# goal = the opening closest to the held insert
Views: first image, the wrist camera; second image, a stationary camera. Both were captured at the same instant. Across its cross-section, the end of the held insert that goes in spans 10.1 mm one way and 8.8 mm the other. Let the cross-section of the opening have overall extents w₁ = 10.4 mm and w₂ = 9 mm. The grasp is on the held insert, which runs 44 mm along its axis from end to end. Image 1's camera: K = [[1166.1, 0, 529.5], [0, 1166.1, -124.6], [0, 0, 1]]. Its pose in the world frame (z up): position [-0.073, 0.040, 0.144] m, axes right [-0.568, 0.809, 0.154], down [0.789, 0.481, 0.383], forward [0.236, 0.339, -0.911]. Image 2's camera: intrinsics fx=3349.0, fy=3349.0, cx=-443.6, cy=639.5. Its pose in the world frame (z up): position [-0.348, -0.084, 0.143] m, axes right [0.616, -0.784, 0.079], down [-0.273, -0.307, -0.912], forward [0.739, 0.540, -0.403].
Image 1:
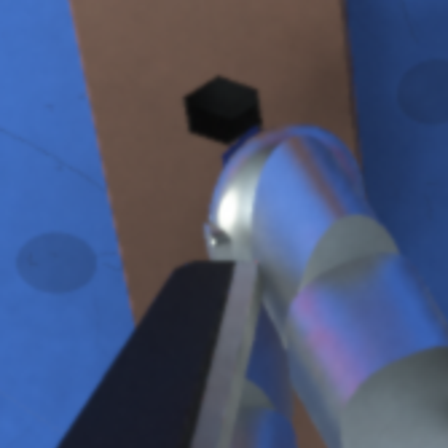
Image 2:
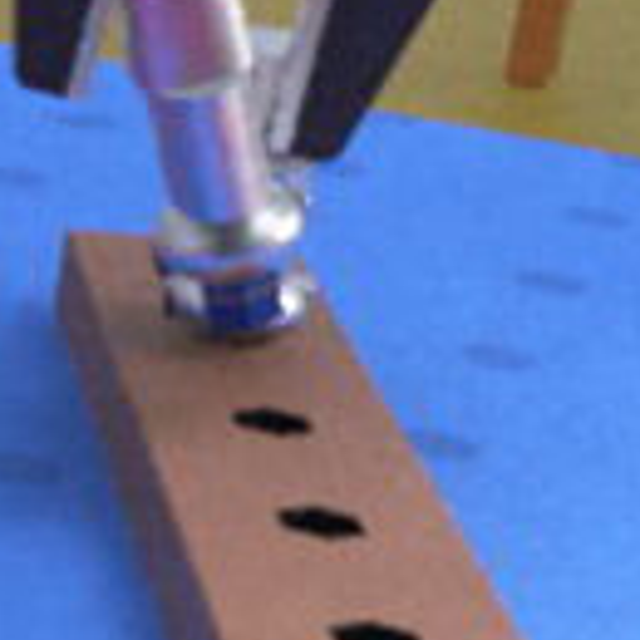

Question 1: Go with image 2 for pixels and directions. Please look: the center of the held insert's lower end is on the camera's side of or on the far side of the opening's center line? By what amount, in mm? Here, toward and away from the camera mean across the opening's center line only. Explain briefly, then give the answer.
Image 2: tip at (246, 316), opening at (272, 421)
Image 1: tip at (259, 160), opening at (223, 111)
Let g be the gap along the axis, d the offset away from image 2's camera, and s the offset to the right in image 2
s ≈ -5.1 mm
In image 2 it looks 11.7 mm out along the axis: 0.95 g + 0.32 d = 11.7
In image 1 it looks 5.3 mm out along the axis: 0.56 g + 0.83 d + 0.03 s = 5.3
Solving: g = 13.1 mm, d = -2.3 mm
Answer: camera's side, 2.3 mm
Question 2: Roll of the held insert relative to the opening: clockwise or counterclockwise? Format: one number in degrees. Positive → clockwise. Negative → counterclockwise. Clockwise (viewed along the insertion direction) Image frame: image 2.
0
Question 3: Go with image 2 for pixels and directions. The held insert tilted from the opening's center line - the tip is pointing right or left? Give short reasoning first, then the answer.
Tip at (246, 316)
30 mm back along its center line: (195, 76)
If it were straight, that would be at (288, 67)
The difference has a component of 90.7 px left
At about 8.86 px/mm, that's 90.7 / 8.86 = 10.2 mm
Its tail end leans asin(10.2 / 30) = 20° that way, so its tip points right
Answer: right
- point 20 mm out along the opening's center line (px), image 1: (208, 210)
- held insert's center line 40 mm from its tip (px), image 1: (391, 389)
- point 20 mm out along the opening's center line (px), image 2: (300, 262)
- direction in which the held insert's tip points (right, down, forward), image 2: [0.27, 0.88, 0.38]
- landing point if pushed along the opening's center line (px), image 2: (228, 421)
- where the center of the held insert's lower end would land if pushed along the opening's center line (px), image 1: (265, 98)
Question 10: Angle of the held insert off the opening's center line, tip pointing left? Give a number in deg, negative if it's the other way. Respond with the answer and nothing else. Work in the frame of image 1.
+20
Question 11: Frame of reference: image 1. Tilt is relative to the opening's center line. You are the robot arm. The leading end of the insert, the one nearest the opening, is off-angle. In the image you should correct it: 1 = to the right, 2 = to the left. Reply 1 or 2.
1
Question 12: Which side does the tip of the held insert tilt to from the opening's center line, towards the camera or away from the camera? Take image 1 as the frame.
away
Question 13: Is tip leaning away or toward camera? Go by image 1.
away
